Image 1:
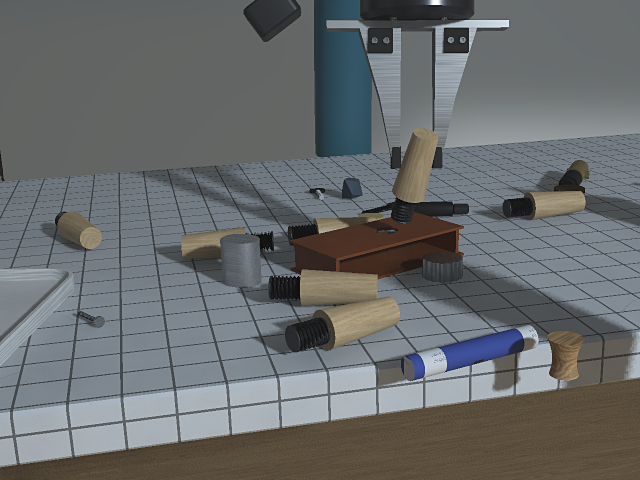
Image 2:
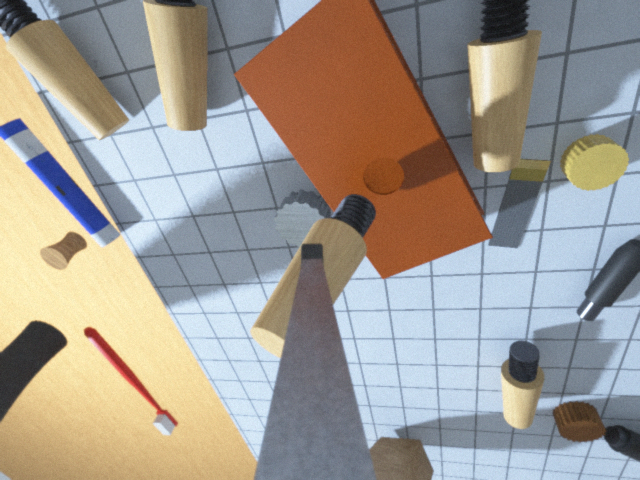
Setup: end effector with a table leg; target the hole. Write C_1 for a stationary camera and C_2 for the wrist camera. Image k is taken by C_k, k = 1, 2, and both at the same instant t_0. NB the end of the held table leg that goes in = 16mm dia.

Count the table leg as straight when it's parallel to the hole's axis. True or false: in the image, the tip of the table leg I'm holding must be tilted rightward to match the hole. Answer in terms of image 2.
False
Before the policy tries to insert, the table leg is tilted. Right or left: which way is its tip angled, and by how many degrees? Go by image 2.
Right, 16 degrees
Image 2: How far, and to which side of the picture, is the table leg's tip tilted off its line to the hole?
16° to the right
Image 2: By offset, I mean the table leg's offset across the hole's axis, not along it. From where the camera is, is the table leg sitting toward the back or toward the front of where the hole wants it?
back
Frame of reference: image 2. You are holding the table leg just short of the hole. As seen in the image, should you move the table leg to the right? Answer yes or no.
Yes
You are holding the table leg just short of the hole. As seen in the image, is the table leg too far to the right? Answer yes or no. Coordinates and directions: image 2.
No
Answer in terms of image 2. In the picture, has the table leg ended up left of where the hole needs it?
Yes
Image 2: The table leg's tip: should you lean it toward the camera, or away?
away
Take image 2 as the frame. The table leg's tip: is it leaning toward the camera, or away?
toward
